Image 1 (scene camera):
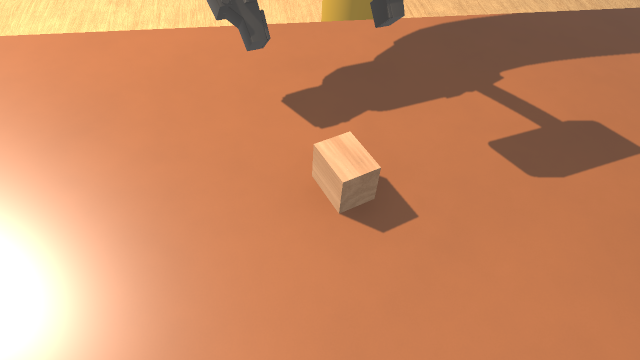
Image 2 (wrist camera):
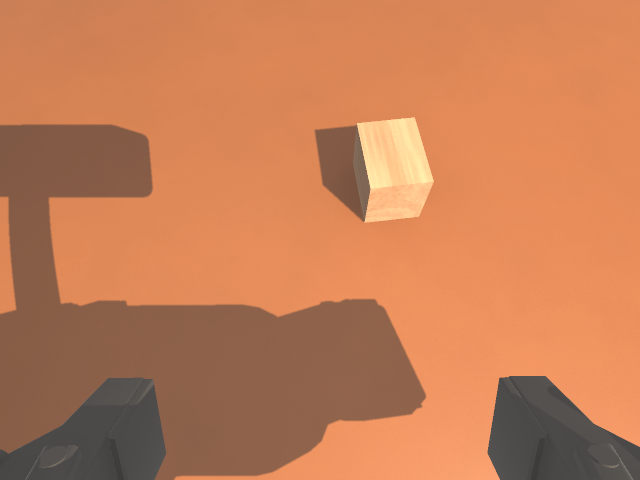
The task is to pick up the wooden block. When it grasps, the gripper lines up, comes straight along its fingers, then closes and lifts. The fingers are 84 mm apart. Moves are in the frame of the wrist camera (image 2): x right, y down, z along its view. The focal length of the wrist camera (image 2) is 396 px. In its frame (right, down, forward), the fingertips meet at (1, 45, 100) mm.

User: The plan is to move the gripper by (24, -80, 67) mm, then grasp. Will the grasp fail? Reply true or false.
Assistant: false

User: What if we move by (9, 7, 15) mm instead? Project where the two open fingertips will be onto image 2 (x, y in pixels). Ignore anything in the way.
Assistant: (213, 419) and (501, 418)

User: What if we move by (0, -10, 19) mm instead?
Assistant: (186, 355) and (464, 353)

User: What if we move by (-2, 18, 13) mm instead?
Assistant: (172, 459) and (465, 458)
